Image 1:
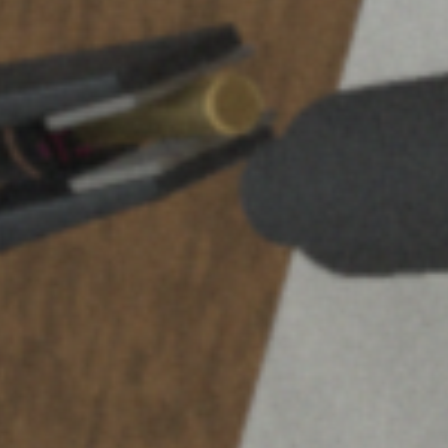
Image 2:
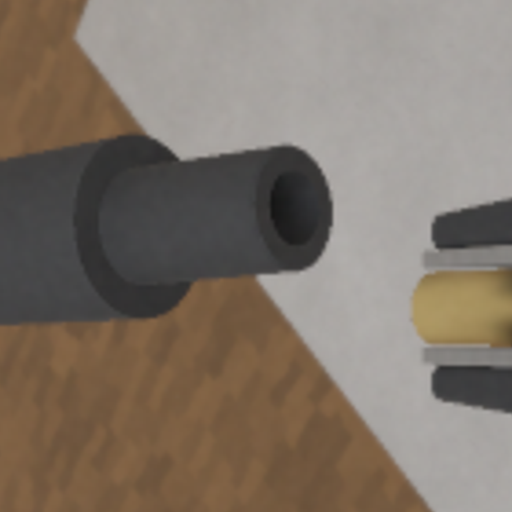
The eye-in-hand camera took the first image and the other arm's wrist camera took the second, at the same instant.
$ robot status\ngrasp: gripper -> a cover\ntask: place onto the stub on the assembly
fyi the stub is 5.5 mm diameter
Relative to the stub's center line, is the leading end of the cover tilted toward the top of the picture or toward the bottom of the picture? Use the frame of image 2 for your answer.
Up
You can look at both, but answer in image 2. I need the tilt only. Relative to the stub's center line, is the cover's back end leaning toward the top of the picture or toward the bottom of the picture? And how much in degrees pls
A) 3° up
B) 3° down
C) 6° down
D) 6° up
B
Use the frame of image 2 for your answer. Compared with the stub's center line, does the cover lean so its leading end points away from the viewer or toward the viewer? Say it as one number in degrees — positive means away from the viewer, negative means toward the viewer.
2
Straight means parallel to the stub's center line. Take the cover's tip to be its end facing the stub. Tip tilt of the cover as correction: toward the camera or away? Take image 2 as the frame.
As correction, the tip should be tilted 2° toward the camera.
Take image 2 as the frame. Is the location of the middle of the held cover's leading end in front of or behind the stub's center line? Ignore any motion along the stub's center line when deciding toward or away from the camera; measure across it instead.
In front
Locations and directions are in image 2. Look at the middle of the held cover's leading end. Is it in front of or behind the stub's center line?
In front
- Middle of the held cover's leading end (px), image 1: (290, 191)
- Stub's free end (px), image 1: (235, 104)
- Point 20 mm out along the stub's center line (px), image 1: (322, 93)
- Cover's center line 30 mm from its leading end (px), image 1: (426, 175)
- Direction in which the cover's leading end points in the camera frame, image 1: [-0.21, 0.05, 0.98]
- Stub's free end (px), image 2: (431, 308)
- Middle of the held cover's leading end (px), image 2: (294, 208)
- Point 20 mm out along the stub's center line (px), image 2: (232, 310)
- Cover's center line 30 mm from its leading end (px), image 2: (31, 239)
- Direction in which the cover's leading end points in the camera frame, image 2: [0.64, -0.05, -0.77]
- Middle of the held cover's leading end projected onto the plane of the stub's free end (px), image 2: (411, 200)
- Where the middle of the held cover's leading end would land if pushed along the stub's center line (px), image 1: (243, 192)
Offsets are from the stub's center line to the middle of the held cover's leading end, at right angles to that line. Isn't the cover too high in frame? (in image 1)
No
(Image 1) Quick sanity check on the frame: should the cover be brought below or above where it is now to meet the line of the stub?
Above
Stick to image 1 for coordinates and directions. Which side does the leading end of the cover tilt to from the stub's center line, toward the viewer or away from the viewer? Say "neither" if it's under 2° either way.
Away
